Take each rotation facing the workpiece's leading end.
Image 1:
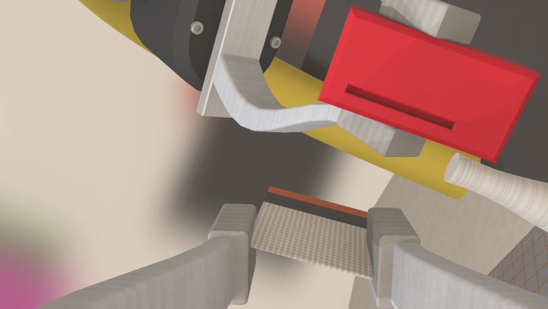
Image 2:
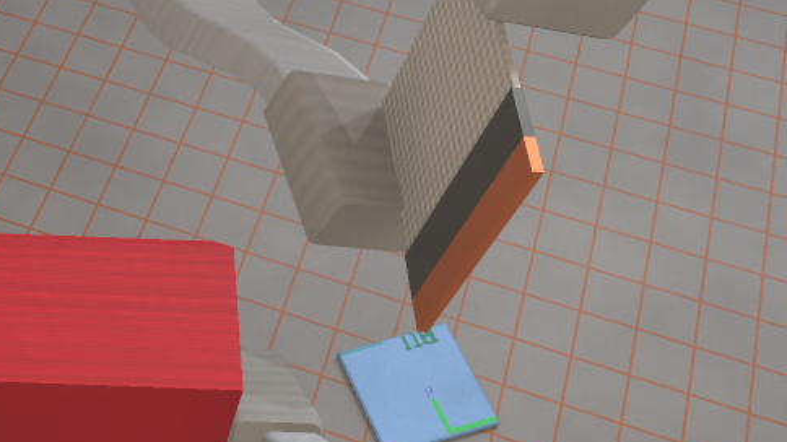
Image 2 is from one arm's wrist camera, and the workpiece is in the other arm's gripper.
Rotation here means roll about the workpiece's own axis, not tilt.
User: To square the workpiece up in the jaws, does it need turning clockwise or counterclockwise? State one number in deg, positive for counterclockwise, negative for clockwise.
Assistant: -12
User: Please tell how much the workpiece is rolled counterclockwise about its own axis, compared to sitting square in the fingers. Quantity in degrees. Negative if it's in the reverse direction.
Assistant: 12
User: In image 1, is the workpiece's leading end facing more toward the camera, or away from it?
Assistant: Away
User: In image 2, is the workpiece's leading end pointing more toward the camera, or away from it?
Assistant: Toward
